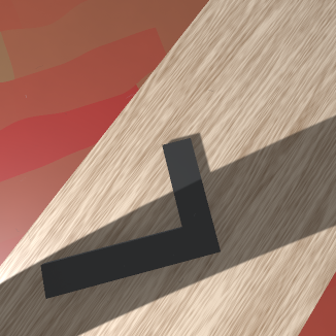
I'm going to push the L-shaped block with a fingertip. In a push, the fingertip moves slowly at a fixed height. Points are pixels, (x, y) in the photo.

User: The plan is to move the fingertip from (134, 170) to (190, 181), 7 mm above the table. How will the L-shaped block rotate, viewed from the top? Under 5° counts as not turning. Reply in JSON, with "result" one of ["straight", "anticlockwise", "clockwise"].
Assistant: {"result": "clockwise"}

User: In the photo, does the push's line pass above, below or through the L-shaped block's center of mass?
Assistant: Above it

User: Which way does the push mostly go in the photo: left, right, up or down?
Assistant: right
